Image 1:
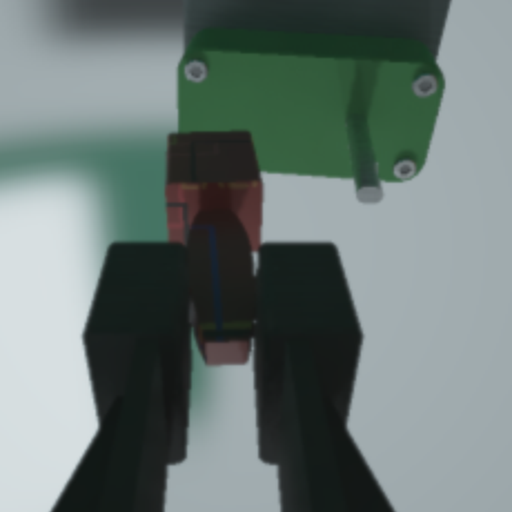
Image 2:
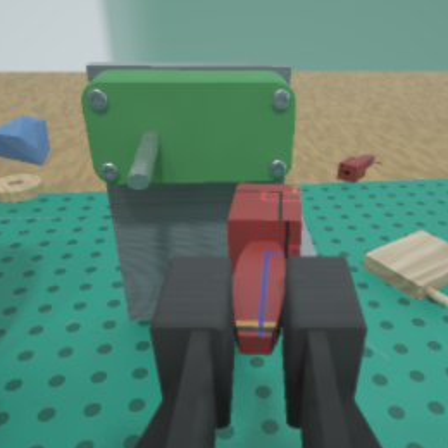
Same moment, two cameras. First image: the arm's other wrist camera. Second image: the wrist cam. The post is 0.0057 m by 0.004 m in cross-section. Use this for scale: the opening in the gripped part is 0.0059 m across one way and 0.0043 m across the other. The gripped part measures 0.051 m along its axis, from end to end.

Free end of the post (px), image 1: (369, 195)
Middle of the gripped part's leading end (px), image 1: (209, 164)
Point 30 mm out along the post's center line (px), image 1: (386, 287)
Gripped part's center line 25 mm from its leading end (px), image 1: (216, 236)
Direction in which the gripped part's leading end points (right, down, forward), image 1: [-0.06, -0.59, 0.81]
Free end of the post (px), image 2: (138, 181)
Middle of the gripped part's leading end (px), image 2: (268, 210)
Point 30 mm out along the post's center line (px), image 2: (120, 239)
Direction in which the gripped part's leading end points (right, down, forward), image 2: [0.06, -0.53, 0.84]
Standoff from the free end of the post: 4.6 mm
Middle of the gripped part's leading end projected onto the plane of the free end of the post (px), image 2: (265, 202)
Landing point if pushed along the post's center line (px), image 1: (212, 154)

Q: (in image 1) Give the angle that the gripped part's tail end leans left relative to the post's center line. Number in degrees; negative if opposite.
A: -10

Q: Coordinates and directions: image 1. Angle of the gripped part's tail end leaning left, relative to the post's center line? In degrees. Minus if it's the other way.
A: -10

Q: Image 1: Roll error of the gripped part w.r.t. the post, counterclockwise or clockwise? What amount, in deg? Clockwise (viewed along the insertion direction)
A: 1° counterclockwise

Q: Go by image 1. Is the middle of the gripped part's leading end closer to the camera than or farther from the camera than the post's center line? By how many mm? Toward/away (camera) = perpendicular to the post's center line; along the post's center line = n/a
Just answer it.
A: 9.0 mm closer

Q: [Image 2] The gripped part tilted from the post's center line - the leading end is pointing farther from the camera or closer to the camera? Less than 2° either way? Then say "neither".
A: neither

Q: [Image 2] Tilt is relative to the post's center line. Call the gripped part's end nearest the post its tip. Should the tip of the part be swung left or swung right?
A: It should be swung left.
